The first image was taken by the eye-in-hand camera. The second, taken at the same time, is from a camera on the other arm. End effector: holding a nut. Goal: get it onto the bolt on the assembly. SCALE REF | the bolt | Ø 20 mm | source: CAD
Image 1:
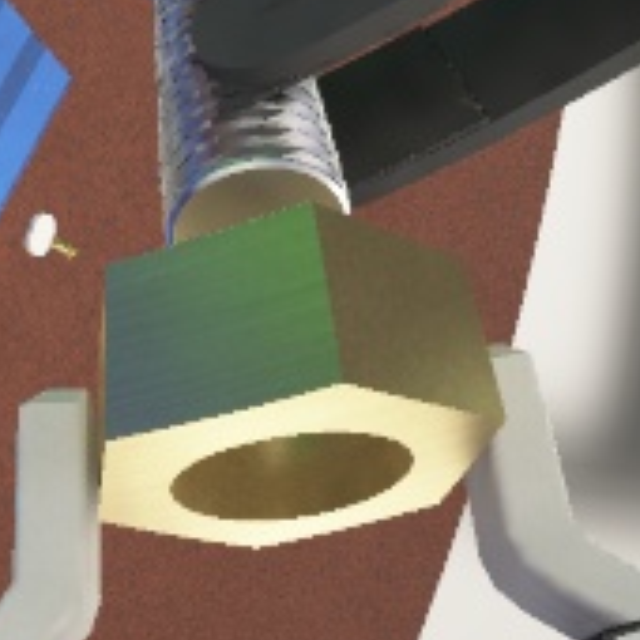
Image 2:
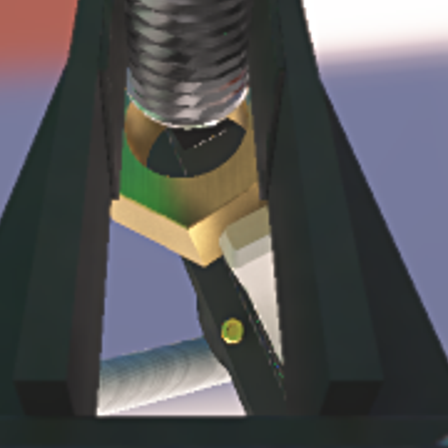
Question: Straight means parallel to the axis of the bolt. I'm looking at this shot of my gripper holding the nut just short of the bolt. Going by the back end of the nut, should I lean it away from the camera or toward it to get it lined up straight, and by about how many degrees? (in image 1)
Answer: Toward the camera, 11°
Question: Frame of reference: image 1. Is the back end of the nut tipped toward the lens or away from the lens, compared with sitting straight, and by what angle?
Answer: Away from the lens, 11°
